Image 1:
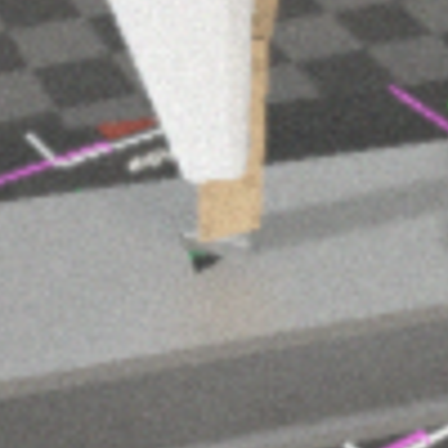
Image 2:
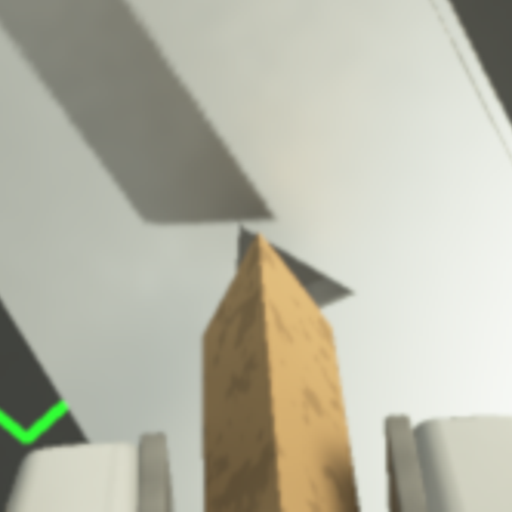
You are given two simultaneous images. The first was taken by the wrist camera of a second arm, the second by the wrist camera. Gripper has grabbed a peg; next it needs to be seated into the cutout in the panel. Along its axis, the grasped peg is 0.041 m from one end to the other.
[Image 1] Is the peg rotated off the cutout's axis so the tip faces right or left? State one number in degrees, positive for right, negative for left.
-0.3

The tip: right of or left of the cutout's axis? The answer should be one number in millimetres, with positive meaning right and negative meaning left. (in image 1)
1.9

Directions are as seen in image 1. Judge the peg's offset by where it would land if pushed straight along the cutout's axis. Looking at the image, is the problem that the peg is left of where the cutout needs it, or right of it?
It's right of it.

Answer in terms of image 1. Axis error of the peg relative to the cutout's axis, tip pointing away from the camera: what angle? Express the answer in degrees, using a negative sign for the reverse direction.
1.2

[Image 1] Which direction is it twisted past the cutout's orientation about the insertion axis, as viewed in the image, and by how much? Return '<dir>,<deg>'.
clockwise,22.2
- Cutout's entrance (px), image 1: x=207, y=249
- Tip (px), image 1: x=222, y=226
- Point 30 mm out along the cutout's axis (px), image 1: x=206, y=26
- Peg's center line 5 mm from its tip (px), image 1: x=223, y=193
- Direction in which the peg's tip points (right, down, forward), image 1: [-0.06, 0.75, 0.66]
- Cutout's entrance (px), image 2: x=273, y=288
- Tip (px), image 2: x=263, y=294
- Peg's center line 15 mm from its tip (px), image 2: x=278, y=475
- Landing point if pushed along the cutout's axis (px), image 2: x=262, y=263
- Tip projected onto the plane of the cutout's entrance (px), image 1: x=222, y=247

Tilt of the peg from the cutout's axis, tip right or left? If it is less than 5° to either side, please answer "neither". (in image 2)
neither
